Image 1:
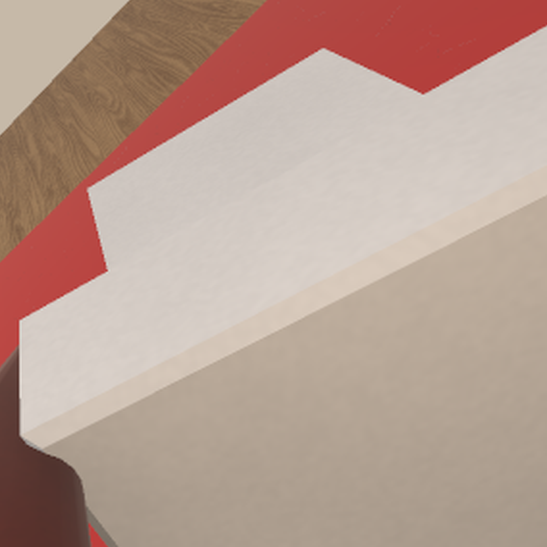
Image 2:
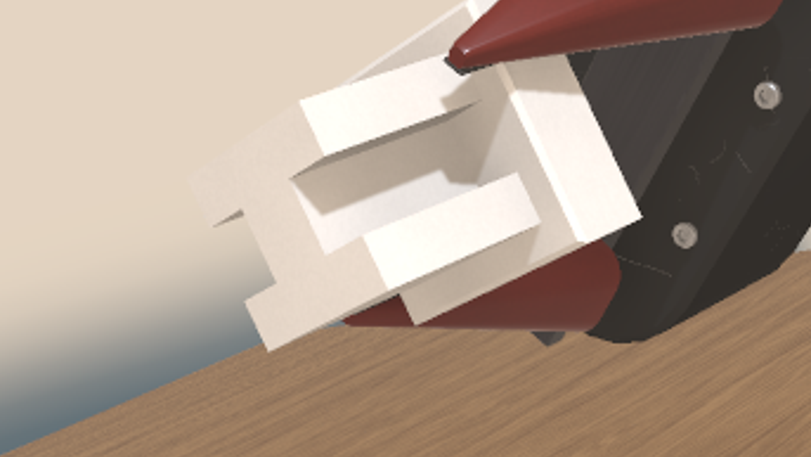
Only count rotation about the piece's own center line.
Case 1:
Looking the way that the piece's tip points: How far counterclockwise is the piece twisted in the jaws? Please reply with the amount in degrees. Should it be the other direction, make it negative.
30
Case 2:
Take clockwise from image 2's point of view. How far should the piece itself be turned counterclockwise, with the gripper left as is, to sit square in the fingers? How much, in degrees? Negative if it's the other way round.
30
